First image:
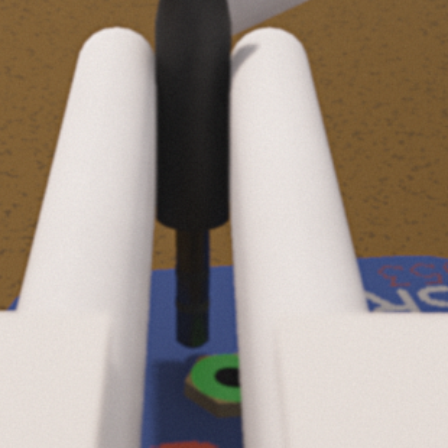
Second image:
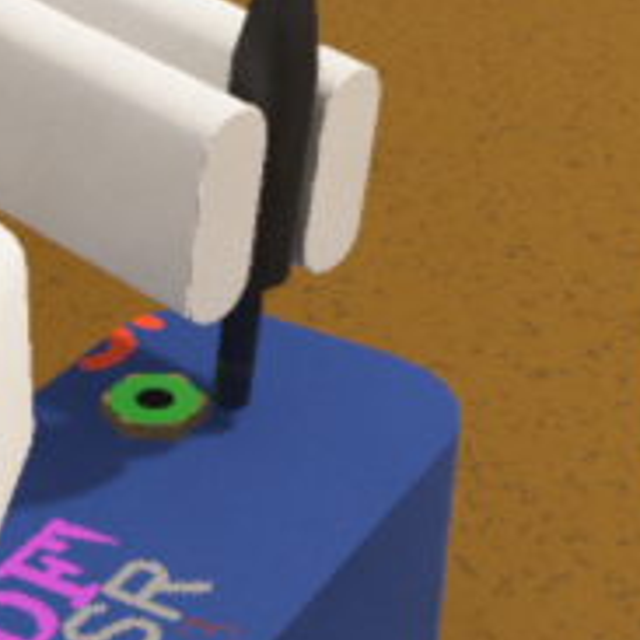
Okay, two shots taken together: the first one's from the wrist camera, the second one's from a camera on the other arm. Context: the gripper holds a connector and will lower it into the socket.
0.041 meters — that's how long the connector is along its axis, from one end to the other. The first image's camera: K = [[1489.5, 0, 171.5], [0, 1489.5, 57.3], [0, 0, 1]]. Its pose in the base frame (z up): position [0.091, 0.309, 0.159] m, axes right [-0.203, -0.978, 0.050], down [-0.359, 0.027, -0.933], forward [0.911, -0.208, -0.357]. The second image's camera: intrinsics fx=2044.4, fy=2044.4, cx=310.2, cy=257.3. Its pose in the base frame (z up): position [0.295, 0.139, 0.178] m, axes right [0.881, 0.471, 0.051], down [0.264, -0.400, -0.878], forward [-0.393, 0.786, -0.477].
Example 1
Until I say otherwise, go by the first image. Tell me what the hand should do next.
Tilt the connector's top 3° right and 3° closer to the camera, pivoting on its tip. Move the connector 4.3 mm right and 5.4 mm closer to the camera. Then guide it straight in.
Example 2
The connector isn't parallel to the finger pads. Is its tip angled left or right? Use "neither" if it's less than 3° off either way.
neither
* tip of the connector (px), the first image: [192, 342]
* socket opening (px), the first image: [232, 377]
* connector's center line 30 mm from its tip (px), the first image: [193, 63]
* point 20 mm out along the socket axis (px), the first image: [246, 195]
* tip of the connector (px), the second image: [229, 403]
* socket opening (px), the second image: [154, 398]
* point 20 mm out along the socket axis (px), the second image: [158, 203]
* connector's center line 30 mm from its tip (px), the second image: [270, 103]
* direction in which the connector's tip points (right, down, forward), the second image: [-0.13, 0.87, 0.47]
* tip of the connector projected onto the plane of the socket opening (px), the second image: [229, 405]
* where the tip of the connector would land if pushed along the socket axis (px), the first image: [192, 345]
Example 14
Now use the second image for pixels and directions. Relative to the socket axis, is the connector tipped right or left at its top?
right
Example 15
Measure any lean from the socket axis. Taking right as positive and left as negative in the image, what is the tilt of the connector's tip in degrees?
-5°
